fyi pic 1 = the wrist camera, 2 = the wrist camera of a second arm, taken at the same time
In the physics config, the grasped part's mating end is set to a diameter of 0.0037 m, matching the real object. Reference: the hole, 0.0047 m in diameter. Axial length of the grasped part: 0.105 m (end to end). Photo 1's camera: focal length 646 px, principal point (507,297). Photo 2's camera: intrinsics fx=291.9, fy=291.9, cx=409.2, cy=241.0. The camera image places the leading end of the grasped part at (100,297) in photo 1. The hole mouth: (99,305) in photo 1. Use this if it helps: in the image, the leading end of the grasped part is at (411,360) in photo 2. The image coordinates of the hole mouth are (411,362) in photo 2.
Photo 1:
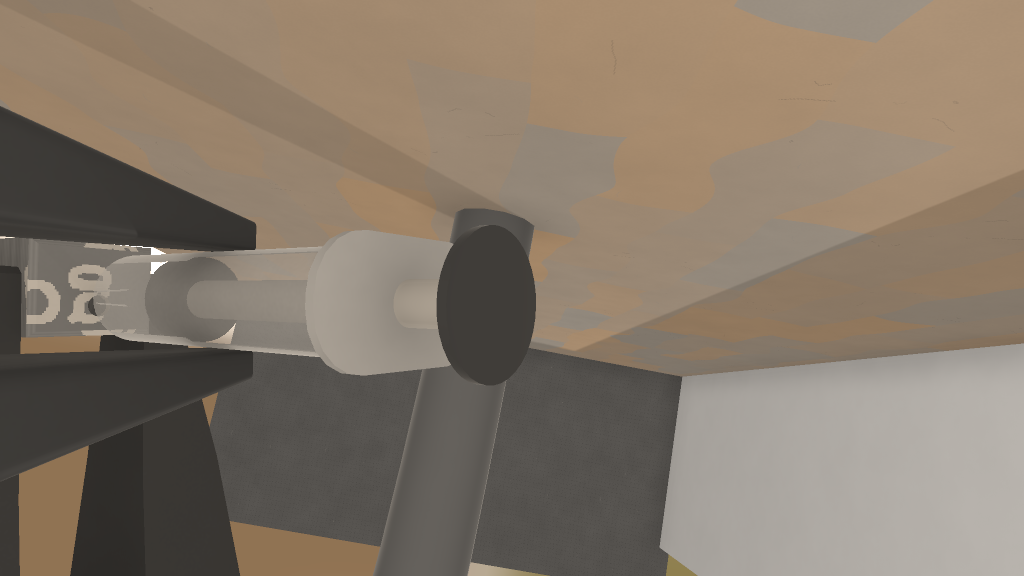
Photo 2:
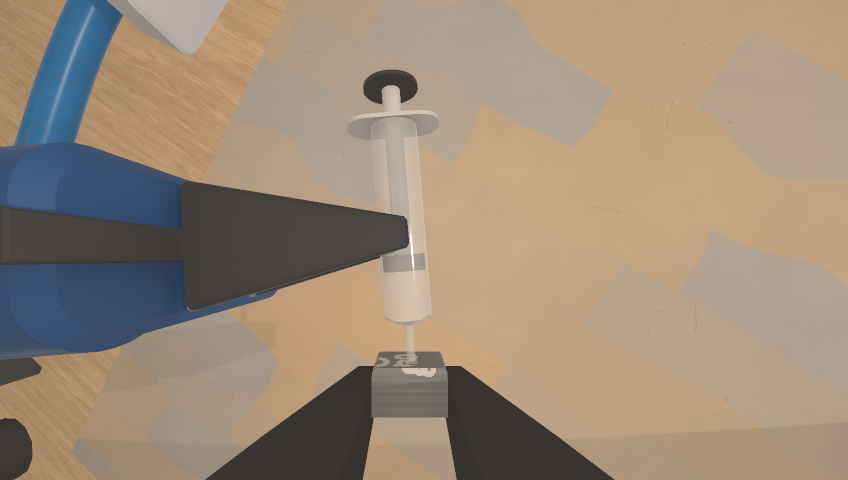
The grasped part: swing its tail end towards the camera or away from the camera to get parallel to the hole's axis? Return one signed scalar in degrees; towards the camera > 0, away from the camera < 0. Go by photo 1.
-4

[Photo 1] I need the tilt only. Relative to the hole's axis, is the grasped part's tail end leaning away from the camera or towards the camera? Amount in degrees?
towards, 4 degrees

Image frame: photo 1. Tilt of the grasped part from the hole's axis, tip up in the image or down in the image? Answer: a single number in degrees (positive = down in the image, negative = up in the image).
0

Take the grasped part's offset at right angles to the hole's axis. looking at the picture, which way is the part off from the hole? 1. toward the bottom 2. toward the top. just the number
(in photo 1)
2

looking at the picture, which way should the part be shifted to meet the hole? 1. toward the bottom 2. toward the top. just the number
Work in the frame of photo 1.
1
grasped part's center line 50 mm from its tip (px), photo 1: (240,300)
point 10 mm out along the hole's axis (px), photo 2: (411,334)
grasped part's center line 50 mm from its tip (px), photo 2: (401,226)
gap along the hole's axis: 0.3 mm
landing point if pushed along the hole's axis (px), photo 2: (411,360)
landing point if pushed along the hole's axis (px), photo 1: (99,297)

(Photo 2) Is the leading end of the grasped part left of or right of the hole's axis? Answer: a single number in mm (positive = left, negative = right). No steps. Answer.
-0.1
